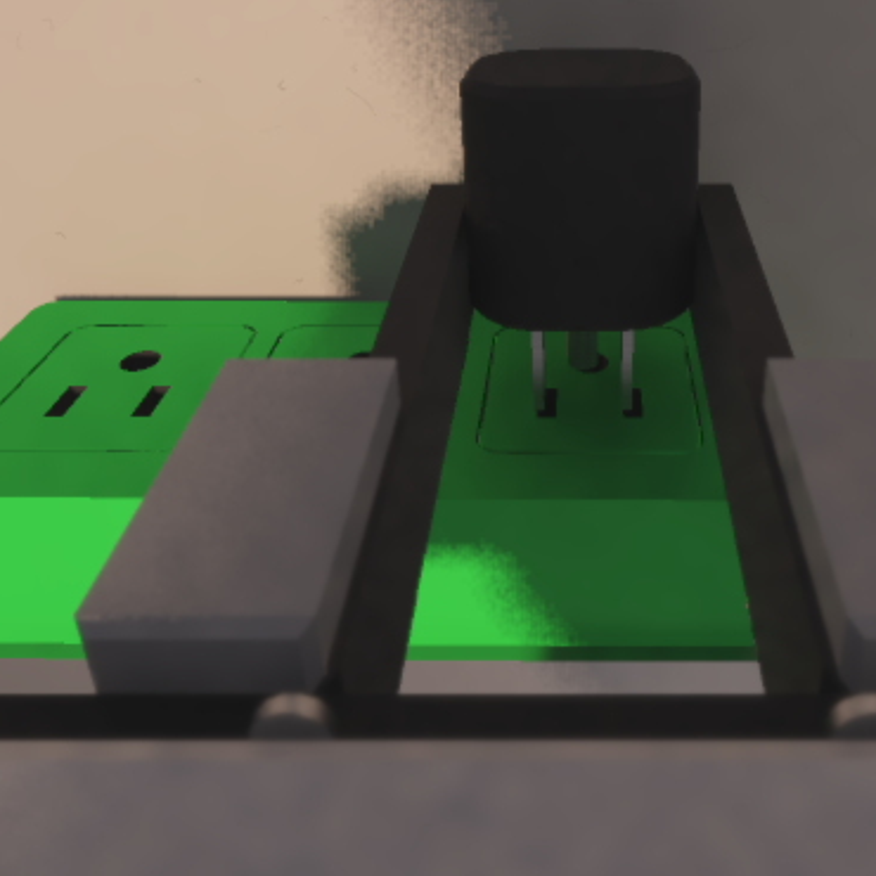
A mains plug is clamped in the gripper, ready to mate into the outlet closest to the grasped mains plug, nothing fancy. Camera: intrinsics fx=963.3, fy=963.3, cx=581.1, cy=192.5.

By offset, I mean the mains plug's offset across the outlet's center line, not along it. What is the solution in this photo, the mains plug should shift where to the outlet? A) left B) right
B
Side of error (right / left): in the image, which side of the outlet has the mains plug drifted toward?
Left
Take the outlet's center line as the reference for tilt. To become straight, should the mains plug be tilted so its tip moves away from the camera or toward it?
It should be tilted so its tip moves away from the camera.
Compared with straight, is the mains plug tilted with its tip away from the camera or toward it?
It's tilted with its tip toward the camera.
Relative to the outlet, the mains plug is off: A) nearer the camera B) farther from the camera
A
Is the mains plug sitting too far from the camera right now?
No
